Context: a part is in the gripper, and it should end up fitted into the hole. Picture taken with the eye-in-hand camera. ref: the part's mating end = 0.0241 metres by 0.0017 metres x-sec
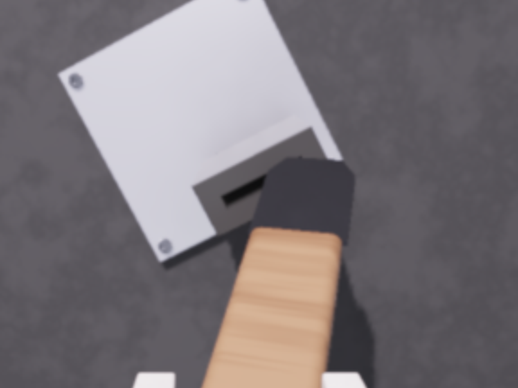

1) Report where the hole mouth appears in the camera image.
(263, 182)

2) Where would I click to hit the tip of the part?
(314, 159)

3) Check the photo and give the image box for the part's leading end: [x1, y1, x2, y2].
[287, 156, 342, 162]

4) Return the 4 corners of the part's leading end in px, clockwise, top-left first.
(287, 156), (342, 160), (342, 162), (287, 159)

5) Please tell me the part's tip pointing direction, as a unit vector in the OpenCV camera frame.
[0.26, -0.56, 0.78]

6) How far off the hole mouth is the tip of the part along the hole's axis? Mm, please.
Hard to tell when looking along the axis: probably 0 to 14 mm. A look from the side would help.

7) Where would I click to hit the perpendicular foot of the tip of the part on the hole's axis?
(264, 184)

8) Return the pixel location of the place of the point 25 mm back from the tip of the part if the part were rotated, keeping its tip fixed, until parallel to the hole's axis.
(327, 172)

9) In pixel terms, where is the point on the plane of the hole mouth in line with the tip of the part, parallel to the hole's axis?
(313, 158)

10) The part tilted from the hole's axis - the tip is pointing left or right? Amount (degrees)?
13 degrees right

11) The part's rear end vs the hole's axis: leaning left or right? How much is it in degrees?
13 degrees left

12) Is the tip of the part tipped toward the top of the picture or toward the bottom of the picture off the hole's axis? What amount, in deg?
27 degrees up

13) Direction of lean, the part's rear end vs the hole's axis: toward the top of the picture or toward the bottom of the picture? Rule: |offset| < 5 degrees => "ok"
down

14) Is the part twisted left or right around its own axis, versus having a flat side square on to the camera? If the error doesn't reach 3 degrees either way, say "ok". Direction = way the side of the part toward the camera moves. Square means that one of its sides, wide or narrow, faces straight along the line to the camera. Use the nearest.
left

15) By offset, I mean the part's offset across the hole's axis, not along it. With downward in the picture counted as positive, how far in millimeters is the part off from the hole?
-7 mm

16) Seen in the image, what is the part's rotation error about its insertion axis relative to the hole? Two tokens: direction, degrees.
clockwise 26
